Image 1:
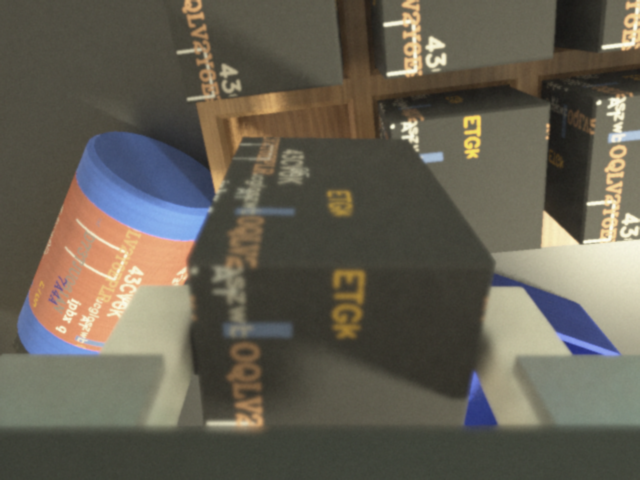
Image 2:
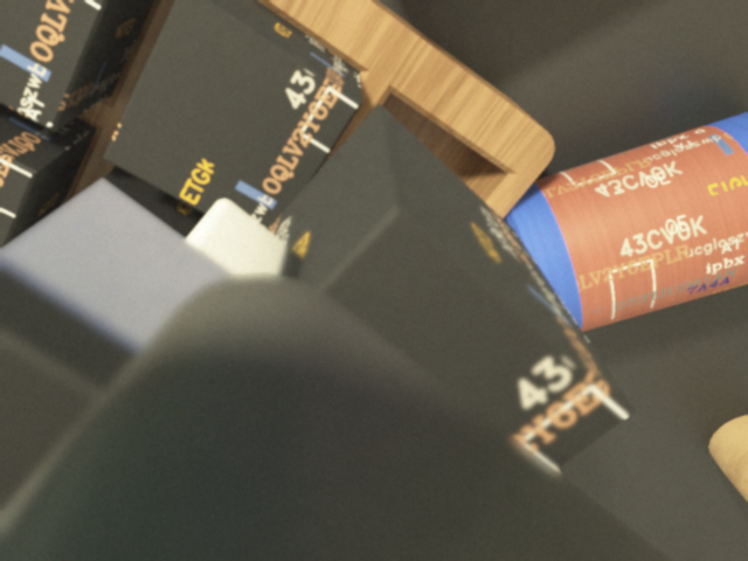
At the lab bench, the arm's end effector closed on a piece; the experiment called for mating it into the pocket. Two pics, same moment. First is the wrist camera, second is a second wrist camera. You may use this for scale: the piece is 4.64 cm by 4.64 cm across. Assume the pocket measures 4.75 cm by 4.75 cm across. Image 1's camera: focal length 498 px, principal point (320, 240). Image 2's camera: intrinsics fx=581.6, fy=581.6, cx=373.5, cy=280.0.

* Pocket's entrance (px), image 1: (293, 174)
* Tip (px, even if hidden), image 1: (323, 213)
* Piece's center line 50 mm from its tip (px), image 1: (330, 305)
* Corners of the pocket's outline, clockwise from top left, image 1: (221, 119), (347, 104), (359, 224), (244, 235)
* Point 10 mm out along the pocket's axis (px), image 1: (290, 181)
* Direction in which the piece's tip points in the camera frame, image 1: [-0.02, -0.44, 0.90]
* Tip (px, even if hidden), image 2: (384, 234)
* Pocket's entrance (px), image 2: (409, 195)
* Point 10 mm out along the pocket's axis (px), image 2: (412, 207)
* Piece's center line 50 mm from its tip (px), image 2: (395, 337)
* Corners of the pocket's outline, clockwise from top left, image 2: (391, 94), (509, 175), (424, 281), (310, 215)
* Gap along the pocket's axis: 45.9 mm
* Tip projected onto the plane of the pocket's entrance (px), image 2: (375, 173)
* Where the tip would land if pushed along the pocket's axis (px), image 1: (328, 170)
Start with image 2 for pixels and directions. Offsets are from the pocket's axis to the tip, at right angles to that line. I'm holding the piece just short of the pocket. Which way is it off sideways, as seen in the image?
Left.
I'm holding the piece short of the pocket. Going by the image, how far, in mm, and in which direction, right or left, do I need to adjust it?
9.2 mm, right
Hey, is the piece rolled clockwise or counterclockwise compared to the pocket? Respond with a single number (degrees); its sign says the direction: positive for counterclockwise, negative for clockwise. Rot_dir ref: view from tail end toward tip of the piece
-8
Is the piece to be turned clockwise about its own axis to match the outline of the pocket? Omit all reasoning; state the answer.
No
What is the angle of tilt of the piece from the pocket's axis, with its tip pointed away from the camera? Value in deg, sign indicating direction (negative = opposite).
+4
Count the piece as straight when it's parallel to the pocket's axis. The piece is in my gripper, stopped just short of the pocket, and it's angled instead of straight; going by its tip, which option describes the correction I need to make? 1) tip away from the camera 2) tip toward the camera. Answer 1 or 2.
2
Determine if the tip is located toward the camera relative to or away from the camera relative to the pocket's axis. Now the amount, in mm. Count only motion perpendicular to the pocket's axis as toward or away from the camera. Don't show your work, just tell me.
Toward, 10.1 mm
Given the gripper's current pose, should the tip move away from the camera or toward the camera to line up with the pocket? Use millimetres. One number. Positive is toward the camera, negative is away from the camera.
-10.1
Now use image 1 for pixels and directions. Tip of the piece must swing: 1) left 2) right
2
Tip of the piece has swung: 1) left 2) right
1
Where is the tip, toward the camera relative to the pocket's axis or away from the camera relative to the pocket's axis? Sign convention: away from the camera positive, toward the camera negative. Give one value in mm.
-4.3
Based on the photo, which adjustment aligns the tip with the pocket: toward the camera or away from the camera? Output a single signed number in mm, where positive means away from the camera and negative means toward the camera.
+4.3
